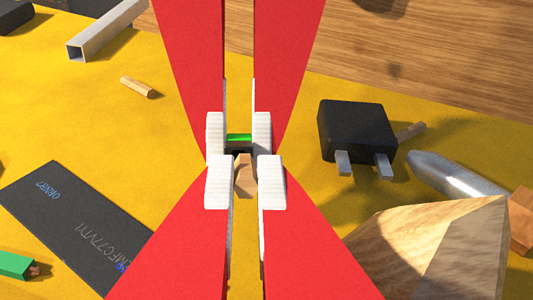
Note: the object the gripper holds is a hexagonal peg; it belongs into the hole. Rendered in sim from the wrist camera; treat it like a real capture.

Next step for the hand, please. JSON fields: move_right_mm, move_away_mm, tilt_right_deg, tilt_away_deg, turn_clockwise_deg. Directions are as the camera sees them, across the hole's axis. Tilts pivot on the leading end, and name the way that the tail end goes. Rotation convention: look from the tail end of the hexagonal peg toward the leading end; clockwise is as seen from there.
{"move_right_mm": -2.3, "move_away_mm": 0.0, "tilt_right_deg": -1, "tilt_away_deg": 2, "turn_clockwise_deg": -1}
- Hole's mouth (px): (238, 159)
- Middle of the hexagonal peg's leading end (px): (244, 162)
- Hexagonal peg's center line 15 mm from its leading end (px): (245, 174)
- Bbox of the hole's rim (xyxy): [228, 150, 248, 168]
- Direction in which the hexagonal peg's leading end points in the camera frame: [0.00, -0.16, 0.99]
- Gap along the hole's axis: 0.4 cm
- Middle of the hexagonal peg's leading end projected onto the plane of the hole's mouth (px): (244, 159)
